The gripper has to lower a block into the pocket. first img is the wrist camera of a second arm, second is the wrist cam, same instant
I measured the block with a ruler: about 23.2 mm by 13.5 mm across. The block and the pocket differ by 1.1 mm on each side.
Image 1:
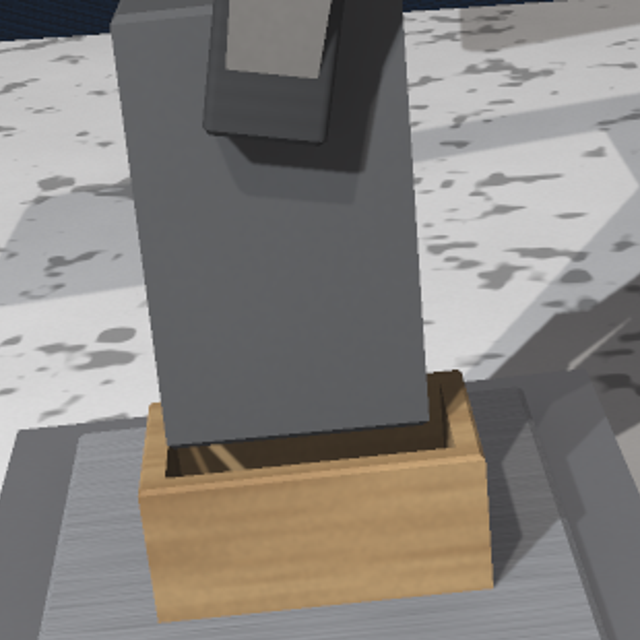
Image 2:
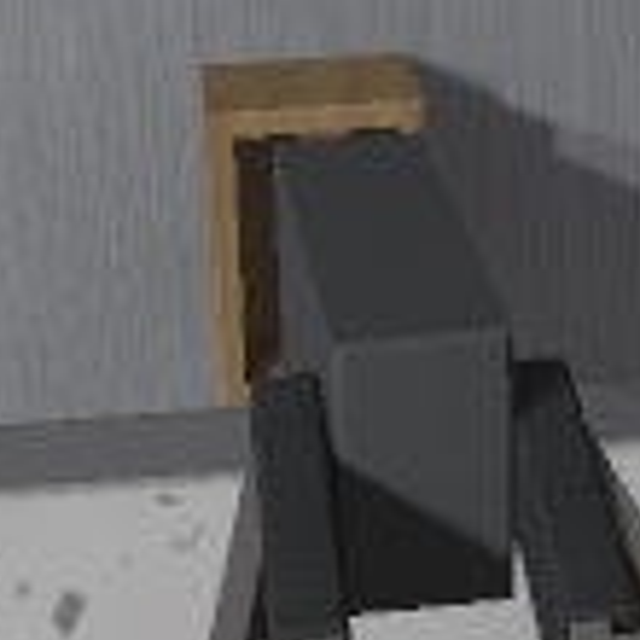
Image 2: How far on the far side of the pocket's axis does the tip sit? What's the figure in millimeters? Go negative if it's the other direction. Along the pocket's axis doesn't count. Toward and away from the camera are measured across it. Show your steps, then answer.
Image 2: tip at (348, 249), pocket at (322, 257)
Image 1: tip at (296, 412), pocket at (307, 427)
Let g be the gap along the axis, d the offset away from image 2's camera, and s the offset to the right in image 2
s ≈ 2.6 mm
In image 2 it looks -0.1 mm out along the axis: 0.46 g + 0.89 d - 0.01 s = -0.1
In image 1 it looks 1.5 mm out along the axis: 0.92 g + 0.07 d + 0.39 s = 1.5
Solving: g = 0.6 mm, d = -0.4 mm
Answer: -0.4

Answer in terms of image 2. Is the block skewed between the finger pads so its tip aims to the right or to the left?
left

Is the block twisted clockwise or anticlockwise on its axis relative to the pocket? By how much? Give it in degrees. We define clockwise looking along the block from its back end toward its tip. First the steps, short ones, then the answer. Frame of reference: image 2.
Across its tip, its midline runs from (283, 255) to (413, 243)
Matched to the pocket, that would run from (283, 255) to (413, 243)
So it's rolled about 0°
Answer: 0 degrees

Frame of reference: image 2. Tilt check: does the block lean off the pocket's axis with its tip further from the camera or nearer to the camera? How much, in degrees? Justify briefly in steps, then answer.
Tip at (348, 249)
30 mm back along its center line: (409, 425)
If it were straight, that would be at (396, 422)
The difference has a component of 6.6 px further from the camera
At about 11.36 px/mm, that's 6.6 / 11.36 = 0.6 mm
Its back end leans asin(0.6 / 30) = 1° that way, so its tip points nearer to the camera
Answer: 1 degree nearer

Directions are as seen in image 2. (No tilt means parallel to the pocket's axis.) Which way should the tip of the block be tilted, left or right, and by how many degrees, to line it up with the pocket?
Right, 2 degrees

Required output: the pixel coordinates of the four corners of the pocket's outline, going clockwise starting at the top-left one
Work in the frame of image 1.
(171, 408), (439, 379), (455, 447), (164, 478)

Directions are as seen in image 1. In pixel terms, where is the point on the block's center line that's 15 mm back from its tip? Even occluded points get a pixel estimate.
(280, 252)

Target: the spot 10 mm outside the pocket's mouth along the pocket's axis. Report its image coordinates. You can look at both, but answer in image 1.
(295, 322)

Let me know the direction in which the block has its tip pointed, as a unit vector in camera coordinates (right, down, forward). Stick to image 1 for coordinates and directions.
[0.10, 0.89, 0.45]

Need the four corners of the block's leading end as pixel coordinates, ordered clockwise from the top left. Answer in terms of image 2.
(279, 146), (410, 135), (415, 348), (288, 360)

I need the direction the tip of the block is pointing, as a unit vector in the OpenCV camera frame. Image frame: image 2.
[-0.10, -0.24, 0.96]

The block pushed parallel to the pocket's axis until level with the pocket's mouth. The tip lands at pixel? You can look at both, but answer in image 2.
(348, 247)

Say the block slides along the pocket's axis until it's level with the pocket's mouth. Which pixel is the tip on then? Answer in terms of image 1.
(297, 417)

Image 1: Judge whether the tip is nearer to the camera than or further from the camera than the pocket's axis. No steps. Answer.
further

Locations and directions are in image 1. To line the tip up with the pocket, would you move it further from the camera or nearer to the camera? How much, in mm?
2.5 mm nearer
